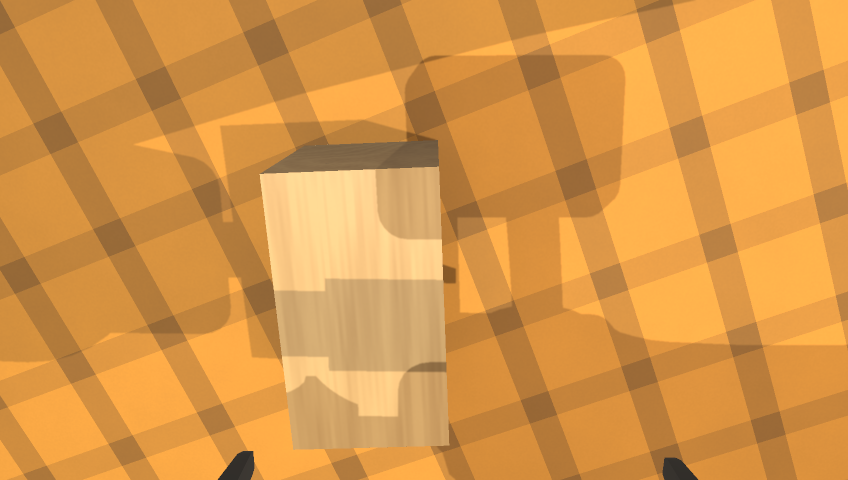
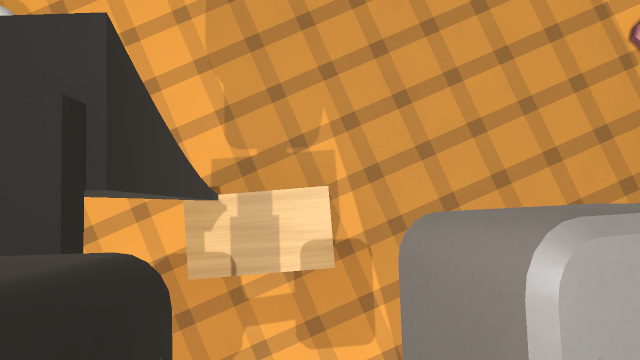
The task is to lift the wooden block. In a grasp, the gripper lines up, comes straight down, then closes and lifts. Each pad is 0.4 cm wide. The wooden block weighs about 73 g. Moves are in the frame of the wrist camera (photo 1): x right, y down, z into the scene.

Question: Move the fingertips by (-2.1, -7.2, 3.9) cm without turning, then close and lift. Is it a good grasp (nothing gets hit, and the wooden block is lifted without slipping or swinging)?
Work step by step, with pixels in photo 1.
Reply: Open fingertips: (214, 102) and (512, 104)
Their height above the table: 2.5 cm
Way in: clear.
Between the pads: nothing. They close 1.0 cm to the side of it.
Answer: No.

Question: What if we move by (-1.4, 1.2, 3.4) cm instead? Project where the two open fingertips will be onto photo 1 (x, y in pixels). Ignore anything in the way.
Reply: (236, 457) and (545, 462)

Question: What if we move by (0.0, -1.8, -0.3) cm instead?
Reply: (249, 358) and (670, 363)

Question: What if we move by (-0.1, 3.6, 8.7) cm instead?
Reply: (327, 472) and (551, 476)

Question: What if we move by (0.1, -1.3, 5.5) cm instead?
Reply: (317, 337) and (586, 340)

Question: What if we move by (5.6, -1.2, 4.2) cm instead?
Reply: (527, 349) and (821, 353)
